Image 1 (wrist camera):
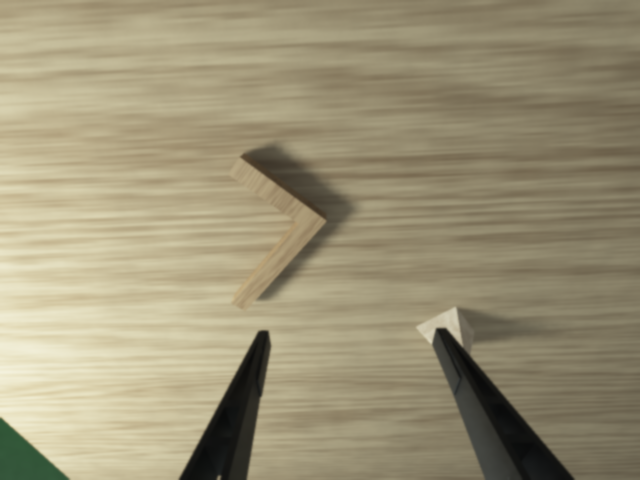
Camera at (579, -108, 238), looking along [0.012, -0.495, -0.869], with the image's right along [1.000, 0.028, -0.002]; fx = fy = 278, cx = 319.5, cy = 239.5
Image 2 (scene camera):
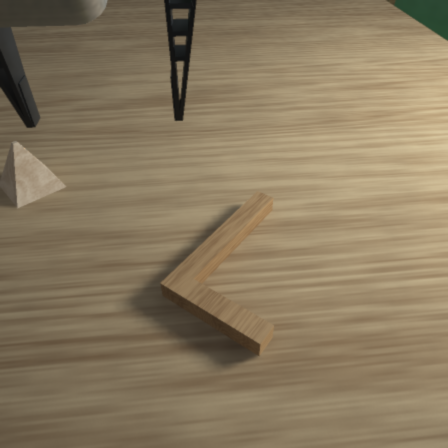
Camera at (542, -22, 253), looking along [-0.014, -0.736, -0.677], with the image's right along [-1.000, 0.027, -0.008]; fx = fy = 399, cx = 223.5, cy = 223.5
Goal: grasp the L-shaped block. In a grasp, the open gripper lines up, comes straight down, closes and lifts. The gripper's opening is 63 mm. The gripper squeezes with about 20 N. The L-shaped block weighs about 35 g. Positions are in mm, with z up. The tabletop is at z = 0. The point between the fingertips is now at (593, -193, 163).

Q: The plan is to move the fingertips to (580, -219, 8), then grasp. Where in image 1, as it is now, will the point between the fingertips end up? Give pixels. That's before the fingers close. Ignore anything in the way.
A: (318, 221)

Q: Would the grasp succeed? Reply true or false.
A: true
